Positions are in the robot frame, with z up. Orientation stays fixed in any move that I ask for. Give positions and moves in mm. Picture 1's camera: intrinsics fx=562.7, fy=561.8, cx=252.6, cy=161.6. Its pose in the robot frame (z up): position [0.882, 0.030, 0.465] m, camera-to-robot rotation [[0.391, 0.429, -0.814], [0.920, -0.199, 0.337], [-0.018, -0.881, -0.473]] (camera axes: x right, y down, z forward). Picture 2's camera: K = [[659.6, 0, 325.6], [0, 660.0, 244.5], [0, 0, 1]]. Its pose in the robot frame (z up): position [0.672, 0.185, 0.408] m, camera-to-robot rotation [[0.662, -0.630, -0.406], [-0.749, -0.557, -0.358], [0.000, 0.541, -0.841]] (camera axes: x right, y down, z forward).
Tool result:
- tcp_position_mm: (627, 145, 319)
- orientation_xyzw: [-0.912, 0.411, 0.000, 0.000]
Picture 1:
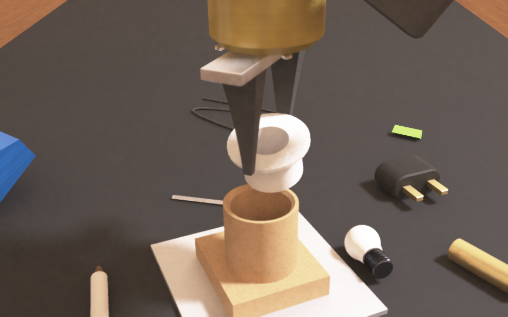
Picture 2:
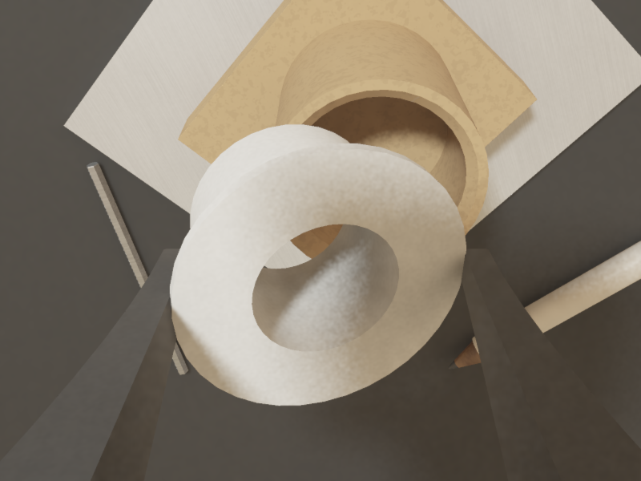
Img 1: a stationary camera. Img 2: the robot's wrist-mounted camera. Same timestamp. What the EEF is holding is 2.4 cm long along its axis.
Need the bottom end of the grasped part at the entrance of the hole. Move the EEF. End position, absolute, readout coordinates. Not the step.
(638, 132, 308)
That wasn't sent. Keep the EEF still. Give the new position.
(627, 145, 319)
